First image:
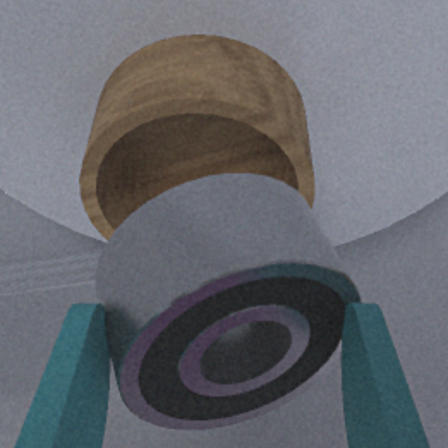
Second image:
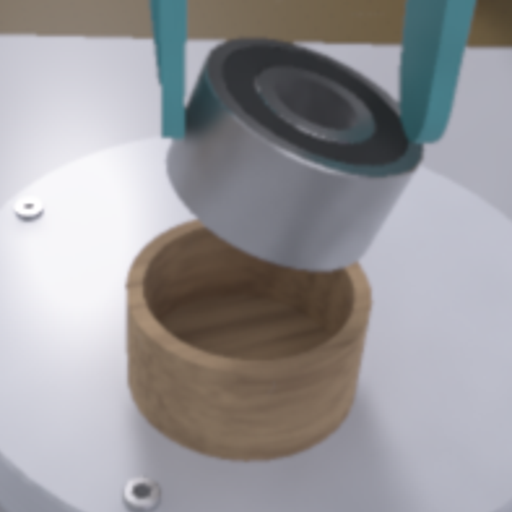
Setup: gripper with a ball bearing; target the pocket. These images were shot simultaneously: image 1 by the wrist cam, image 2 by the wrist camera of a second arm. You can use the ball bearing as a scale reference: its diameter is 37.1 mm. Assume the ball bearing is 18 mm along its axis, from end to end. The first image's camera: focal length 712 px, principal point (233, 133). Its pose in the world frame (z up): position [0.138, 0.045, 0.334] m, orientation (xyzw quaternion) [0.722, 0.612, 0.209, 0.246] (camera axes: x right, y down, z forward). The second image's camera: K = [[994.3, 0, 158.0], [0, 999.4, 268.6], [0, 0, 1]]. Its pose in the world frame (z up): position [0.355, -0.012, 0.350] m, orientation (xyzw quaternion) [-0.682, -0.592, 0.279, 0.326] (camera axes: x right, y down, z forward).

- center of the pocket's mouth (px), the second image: (248, 286)
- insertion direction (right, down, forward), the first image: [0.00, -0.61, 0.79]
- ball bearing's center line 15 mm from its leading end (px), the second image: (307, 119)
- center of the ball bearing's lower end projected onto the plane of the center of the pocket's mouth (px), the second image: (262, 278)
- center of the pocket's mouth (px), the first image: (197, 195)
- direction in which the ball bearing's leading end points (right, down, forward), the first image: [-0.32, -0.59, 0.74]
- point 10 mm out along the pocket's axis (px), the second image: (251, 241)
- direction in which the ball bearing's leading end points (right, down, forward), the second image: [-0.32, 0.72, 0.61]
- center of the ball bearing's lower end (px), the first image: (209, 261)
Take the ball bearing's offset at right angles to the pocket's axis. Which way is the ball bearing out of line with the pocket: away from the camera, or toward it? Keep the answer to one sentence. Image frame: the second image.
It is out of line away from the camera.
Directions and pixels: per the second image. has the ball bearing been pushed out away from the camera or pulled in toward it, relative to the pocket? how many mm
pushed out away from the camera, 3 mm
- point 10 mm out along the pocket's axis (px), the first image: (195, 234)
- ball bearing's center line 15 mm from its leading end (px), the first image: (239, 335)
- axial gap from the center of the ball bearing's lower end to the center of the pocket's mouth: 18 mm
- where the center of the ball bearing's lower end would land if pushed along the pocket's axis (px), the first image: (212, 186)
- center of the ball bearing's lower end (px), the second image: (270, 193)
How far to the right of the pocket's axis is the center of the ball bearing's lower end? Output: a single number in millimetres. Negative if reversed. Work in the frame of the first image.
+3
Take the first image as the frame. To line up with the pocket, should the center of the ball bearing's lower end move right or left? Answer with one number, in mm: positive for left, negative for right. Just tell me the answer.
+3
